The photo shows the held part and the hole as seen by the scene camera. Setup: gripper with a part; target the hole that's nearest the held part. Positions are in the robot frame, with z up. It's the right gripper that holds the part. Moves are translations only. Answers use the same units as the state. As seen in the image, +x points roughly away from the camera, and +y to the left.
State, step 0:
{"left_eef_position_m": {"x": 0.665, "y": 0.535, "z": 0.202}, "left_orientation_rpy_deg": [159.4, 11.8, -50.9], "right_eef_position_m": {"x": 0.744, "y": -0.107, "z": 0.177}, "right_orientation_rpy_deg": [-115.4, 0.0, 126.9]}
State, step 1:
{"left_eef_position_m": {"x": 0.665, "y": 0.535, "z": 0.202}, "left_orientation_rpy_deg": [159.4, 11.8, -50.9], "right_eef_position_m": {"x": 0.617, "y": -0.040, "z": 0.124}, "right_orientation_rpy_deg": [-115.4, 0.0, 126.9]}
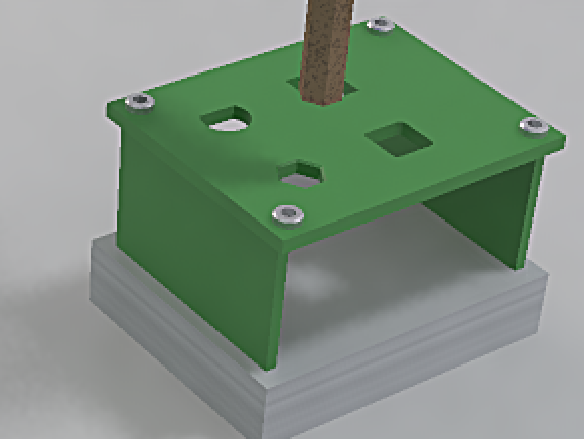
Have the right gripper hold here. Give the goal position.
{"x": 0.617, "y": -0.040, "z": 0.124}
